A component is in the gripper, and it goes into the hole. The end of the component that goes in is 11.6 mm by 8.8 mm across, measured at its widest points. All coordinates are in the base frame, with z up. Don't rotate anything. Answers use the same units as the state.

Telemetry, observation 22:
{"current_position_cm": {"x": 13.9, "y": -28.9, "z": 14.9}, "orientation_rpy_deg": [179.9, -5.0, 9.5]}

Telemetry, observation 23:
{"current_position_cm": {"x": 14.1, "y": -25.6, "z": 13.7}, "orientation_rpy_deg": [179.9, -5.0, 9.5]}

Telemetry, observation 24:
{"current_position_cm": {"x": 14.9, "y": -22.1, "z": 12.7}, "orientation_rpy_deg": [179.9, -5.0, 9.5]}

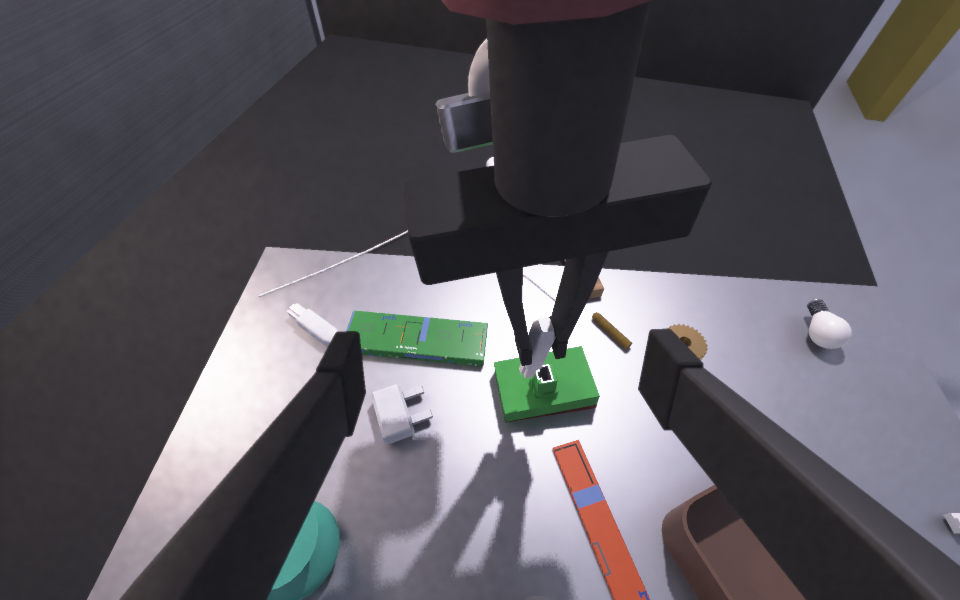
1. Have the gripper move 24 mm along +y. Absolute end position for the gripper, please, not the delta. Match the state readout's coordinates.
{"x": 14.9, "y": -19.7, "z": 12.7}
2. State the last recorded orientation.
[179.9, -5.0, 9.5]
